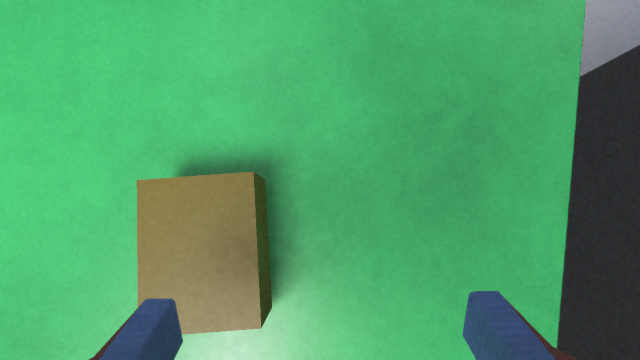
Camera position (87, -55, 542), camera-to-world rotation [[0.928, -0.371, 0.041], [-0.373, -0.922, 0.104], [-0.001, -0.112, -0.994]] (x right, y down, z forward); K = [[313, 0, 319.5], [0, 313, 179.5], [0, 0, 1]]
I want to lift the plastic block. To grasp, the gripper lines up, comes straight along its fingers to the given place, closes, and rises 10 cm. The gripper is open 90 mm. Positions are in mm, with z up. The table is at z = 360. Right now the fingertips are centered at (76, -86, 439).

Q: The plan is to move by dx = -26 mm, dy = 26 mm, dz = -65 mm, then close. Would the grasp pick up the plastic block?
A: No.
